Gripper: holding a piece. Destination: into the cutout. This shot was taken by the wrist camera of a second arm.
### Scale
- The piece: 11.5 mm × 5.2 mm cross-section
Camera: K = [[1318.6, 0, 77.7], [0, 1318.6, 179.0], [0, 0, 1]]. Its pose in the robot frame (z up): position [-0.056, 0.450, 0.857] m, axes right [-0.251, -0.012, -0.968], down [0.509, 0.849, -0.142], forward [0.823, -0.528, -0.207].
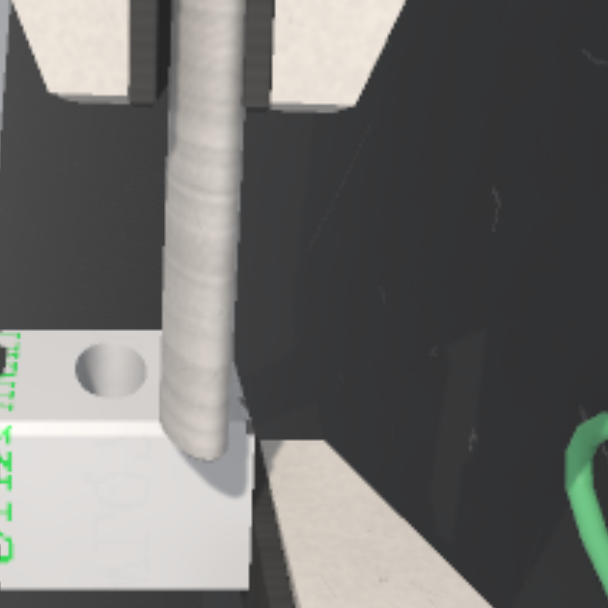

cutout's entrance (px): (110, 369)
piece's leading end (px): (192, 432)
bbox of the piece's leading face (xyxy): [158, 403, 228, 463]
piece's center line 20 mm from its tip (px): (201, 208)
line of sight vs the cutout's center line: 66°
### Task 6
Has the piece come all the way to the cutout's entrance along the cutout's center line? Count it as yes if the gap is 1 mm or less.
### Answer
yes
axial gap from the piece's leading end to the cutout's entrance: 0.2 mm
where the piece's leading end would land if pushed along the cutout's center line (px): (192, 434)
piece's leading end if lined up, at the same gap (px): (110, 367)
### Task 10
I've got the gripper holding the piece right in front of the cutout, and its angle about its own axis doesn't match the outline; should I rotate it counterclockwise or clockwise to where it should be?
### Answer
Rotate it 11° clockwise.
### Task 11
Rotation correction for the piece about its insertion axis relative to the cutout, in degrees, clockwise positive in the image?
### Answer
+11
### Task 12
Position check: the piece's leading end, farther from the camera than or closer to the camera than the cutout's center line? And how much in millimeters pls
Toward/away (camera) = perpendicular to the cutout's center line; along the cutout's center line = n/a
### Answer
13.3 mm closer
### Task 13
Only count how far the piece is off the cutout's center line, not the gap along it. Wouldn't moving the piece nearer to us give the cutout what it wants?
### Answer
No
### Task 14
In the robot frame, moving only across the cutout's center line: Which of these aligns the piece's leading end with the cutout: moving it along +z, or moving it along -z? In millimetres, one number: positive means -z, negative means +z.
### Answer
-4.2
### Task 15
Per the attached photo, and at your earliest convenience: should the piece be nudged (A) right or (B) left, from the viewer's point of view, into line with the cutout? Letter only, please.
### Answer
B
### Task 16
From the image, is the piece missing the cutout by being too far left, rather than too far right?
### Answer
No
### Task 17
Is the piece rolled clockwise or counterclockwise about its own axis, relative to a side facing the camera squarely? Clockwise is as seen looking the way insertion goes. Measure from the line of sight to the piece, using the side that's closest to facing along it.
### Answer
counterclockwise
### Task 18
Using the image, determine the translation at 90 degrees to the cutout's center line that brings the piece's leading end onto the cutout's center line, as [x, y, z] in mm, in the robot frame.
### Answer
[10.7, -10.0, 4.2]
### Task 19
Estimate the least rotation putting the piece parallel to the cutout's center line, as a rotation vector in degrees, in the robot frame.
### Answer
[0, 1, 0]
